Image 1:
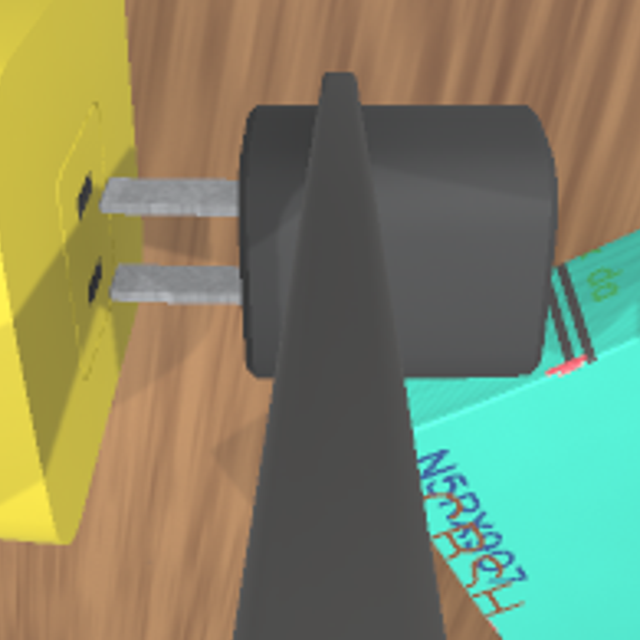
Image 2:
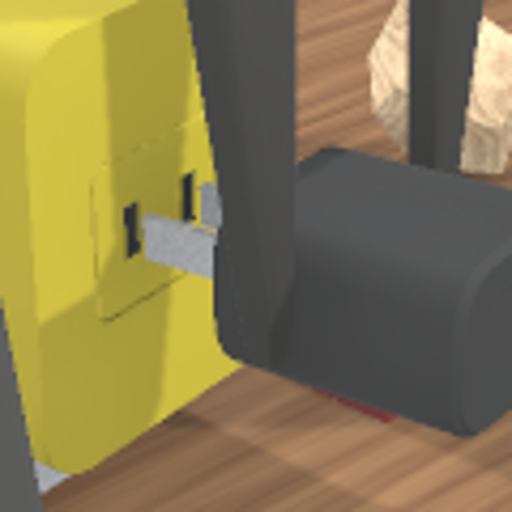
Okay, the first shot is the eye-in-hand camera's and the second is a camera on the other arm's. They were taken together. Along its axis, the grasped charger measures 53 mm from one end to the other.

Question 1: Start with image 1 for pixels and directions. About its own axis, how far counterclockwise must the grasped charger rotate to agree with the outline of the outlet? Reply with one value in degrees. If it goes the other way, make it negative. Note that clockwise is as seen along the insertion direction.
0
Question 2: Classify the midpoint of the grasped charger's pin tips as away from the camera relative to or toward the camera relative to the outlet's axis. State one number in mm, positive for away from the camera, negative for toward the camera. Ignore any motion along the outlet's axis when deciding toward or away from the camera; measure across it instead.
0
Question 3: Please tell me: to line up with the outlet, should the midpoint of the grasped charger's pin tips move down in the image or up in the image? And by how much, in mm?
0 mm
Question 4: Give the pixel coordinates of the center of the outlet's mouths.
(89, 239)
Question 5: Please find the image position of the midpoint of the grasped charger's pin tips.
(108, 239)
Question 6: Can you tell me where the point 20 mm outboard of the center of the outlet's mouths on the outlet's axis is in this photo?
(249, 243)
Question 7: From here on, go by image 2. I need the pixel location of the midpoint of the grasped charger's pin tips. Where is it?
(173, 219)
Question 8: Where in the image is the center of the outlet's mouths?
(160, 214)
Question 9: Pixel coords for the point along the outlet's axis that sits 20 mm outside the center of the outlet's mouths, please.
(281, 249)
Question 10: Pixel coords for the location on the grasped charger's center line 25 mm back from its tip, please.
(328, 263)
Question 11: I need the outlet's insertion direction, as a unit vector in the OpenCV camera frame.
[-0.73, -0.22, 0.65]
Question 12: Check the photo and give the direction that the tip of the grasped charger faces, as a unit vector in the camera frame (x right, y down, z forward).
[-0.73, -0.22, 0.65]
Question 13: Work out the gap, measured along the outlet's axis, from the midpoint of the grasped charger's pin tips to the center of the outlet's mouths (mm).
2 mm
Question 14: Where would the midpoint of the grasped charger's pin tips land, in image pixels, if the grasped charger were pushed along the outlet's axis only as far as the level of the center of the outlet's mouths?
(160, 215)
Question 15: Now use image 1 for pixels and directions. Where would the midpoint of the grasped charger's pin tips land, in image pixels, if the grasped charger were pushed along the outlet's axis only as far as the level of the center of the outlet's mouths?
(90, 239)
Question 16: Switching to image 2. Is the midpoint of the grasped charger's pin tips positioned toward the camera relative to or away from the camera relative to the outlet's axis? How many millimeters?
0 mm
